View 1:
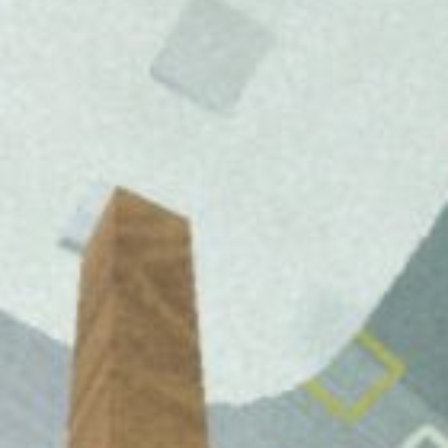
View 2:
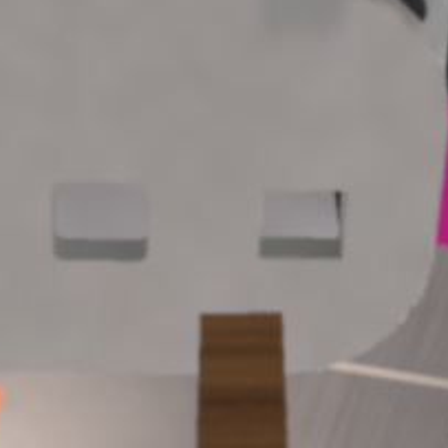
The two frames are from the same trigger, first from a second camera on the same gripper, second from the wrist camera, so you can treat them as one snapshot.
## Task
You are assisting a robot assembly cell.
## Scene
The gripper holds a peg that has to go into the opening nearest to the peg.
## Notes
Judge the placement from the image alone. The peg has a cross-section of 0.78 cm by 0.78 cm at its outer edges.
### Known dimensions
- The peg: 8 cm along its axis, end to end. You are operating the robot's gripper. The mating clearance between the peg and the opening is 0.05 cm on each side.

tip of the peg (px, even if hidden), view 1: (135, 235)
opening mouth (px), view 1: (112, 230)
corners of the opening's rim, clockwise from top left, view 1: (96, 176), (168, 215), (128, 282), (57, 245)
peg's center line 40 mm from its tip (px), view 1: (135, 425)
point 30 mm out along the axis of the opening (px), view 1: (103, 349)
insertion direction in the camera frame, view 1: [0.02, -0.53, 0.85]
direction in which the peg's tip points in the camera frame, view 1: [0.00, -0.52, 0.85]
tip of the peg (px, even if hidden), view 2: (241, 342)
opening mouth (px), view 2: (302, 225)
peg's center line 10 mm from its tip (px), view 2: (242, 417)
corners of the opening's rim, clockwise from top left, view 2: (263, 191), (346, 192), (340, 259), (259, 258)
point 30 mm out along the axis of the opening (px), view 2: (321, 432)
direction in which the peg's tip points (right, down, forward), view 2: [-0.02, -0.43, 0.90]
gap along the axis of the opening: 18 mm
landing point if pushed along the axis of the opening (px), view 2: (238, 229)
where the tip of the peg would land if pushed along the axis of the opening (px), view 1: (137, 174)

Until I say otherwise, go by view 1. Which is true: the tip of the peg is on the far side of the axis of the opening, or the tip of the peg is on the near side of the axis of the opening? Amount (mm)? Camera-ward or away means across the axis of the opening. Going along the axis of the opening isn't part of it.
near side, 6 mm

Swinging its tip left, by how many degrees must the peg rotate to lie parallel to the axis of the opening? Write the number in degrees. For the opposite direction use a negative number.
-1

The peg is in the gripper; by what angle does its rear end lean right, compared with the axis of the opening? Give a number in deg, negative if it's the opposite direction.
+1

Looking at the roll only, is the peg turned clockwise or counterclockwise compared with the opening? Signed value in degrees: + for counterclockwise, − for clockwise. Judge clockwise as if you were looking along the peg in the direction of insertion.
+3

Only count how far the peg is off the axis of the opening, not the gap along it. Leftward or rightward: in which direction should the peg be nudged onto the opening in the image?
Leftward

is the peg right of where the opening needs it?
yes
